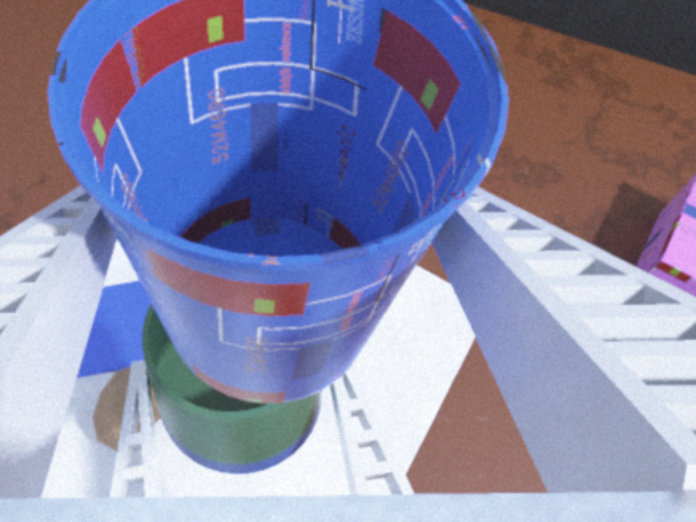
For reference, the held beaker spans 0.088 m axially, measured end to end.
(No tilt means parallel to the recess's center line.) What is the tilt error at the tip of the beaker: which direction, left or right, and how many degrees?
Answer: Left, 2.1°
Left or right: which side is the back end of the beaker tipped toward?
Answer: Right
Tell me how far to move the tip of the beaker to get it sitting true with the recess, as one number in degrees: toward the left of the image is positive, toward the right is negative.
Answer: -2.1°
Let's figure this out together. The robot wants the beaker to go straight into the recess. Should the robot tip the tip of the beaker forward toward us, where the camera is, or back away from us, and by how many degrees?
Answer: Forward toward us, 4.7 degrees.
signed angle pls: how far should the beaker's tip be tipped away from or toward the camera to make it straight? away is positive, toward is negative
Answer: -4.7°
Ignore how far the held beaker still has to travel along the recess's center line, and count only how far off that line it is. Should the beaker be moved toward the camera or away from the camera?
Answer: away from the camera
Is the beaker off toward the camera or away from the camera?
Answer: toward the camera
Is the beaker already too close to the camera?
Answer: Yes
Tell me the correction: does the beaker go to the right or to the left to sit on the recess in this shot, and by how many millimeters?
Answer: To the left, 11.1 millimeters
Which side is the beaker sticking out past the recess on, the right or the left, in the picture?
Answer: right
